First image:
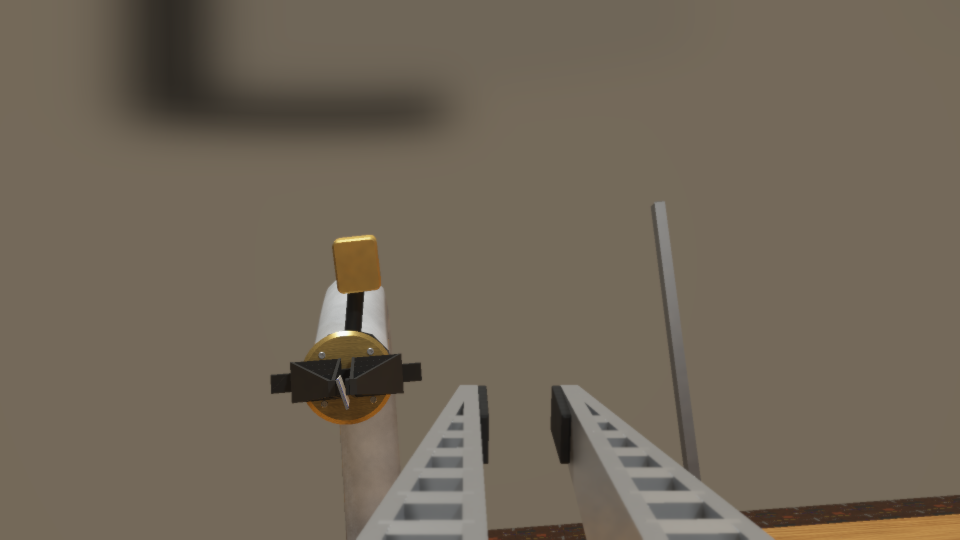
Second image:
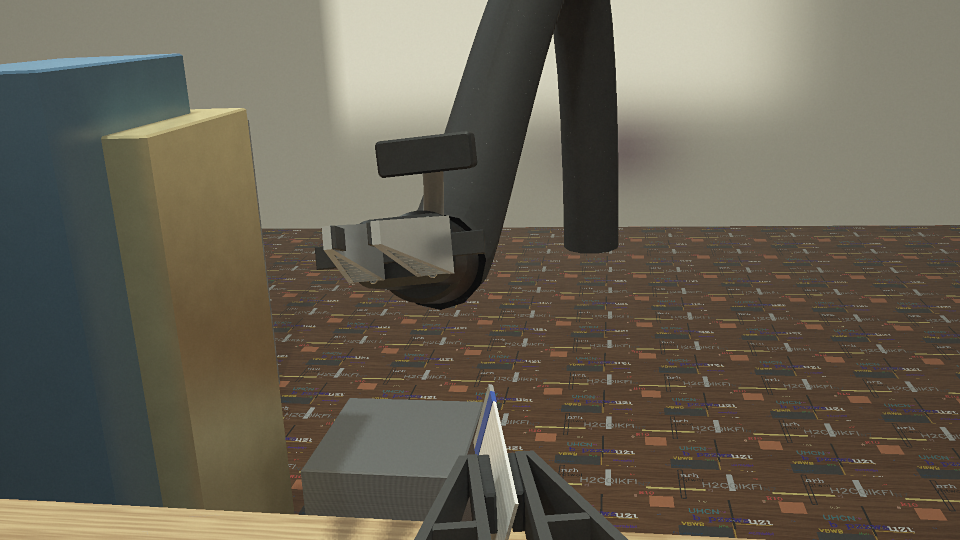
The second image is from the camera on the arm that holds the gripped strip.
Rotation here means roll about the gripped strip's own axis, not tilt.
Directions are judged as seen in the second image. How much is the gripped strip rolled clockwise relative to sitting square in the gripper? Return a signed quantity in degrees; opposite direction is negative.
16.3

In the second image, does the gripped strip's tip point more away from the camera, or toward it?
Away

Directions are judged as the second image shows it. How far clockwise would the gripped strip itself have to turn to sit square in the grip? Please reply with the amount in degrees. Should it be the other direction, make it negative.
-16.3

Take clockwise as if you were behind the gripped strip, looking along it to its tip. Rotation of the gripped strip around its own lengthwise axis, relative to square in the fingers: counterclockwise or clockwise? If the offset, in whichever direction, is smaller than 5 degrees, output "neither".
Clockwise

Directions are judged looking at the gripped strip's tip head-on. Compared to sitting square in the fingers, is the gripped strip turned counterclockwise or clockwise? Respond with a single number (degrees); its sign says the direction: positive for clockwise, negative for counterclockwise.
-16.3
